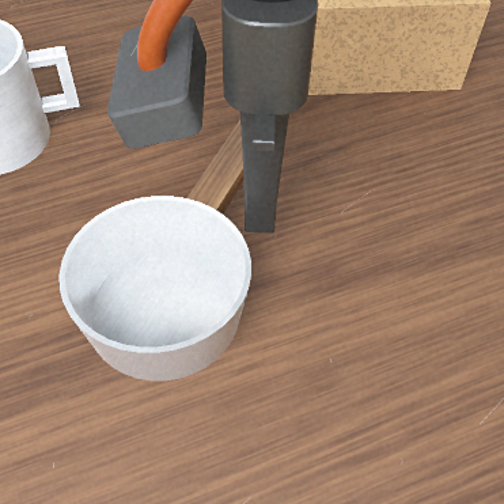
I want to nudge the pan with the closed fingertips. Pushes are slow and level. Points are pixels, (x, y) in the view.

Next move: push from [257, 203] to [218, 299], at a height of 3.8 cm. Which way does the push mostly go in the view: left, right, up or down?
down

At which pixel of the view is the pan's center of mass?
[167, 285]

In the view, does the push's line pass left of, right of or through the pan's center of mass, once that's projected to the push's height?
Right of it

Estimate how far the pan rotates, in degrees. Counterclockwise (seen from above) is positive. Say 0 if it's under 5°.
-38
